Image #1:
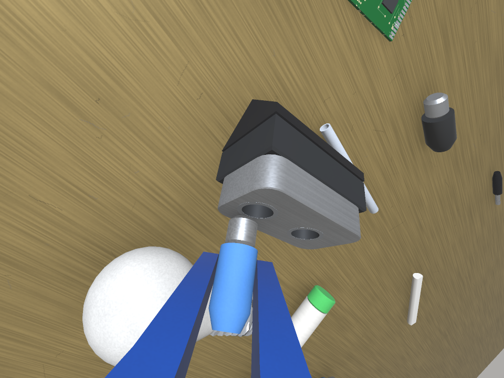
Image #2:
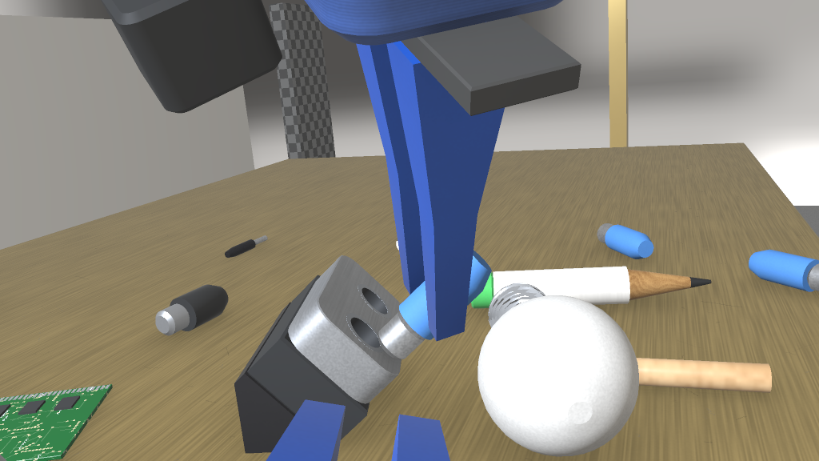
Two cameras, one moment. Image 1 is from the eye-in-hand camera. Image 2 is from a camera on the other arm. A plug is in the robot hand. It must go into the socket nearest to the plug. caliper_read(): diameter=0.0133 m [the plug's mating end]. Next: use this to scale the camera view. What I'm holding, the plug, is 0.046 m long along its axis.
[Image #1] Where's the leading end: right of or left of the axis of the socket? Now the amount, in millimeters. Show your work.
Leading end at (243, 219), socket at (257, 211)
Gap along the axis ≈ 1.2 mm
Pushed straight in, it lands at (244, 217)
Its miss has a component of 12.3 px left
Scale that way ≈ 2.22 px/mm
Offset = 12.3 / 2.22 = 5.5 mm
Answer: left, 5.5 mm

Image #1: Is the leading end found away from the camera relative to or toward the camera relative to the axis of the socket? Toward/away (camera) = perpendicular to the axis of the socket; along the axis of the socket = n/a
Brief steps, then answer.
Image #1: leading end at (243, 219), socket at (257, 211)
Image #2: leading end at (388, 348), socket at (365, 332)
Let g be the gap along the axis, d the offset away from image #1's camera, and s the offset to the right in image #1
s ≈ -5.6 mm
In image #1 it looks 4.5 mm out along the axis: 0.91 g + 0.41 d + 0.01 s = 4.5
In image #2 it looks 9.6 mm across the axis (down is positive): 0.67 d - 0.75 s = 9.6
Solving: g = 1.4 mm, d = 8.1 mm
Answer: away

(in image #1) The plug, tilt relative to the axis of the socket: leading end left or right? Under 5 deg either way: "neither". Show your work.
Leading end at (243, 219)
30 mm back along its center line: (233, 287)
If it were straight, that would be at (233, 287)
The difference has a component of 0.0 px left
At about 2.47 px/mm, that's 0.0 / 2.47 = 0.0 mm
Its rear end leans asin(0.0 / 30) = 0° that way
Answer: neither
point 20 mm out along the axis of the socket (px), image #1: (251, 257)
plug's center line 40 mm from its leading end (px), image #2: (468, 271)
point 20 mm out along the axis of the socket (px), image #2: (404, 294)
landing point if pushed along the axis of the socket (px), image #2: (386, 350)

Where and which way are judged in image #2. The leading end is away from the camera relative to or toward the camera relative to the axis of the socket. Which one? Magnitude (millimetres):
away, 2.6 mm

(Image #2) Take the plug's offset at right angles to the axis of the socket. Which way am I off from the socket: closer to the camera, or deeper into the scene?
Deeper into the scene.

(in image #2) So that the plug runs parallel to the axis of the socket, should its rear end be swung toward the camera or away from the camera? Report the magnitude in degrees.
0 deg

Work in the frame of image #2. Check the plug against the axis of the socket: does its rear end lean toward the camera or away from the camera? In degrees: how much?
0 deg
